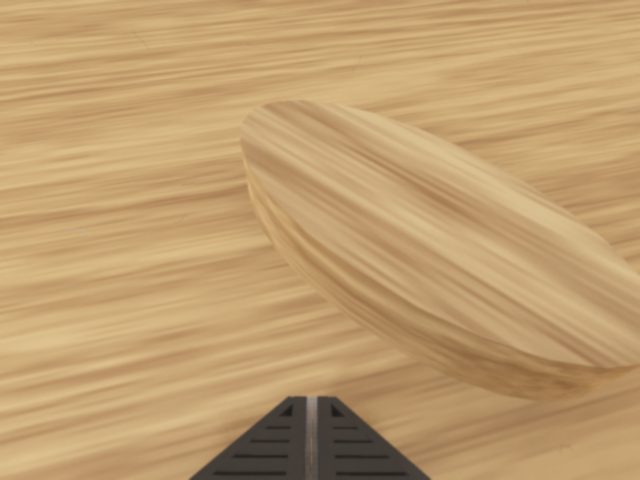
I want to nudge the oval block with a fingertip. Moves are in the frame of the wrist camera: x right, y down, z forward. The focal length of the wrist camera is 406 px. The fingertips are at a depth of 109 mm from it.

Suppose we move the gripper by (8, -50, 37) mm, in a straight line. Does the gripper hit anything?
Yes

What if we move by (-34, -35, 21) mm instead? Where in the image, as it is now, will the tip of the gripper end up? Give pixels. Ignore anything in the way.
(206, 269)
